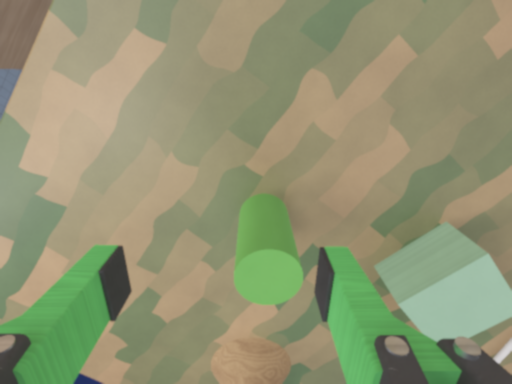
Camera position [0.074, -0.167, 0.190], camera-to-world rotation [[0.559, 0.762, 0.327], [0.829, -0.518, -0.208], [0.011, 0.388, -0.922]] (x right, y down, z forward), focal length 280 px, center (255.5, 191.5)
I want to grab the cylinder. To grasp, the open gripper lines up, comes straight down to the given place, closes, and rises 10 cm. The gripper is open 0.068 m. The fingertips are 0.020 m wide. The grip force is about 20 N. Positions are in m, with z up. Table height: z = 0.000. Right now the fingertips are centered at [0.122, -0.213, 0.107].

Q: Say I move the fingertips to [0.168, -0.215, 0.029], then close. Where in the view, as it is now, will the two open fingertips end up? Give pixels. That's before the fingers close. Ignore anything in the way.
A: [221, 241] and [322, 241]

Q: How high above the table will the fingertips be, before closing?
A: 0.029 m

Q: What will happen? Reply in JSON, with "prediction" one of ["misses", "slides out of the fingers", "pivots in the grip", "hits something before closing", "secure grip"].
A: {"prediction": "secure grip"}
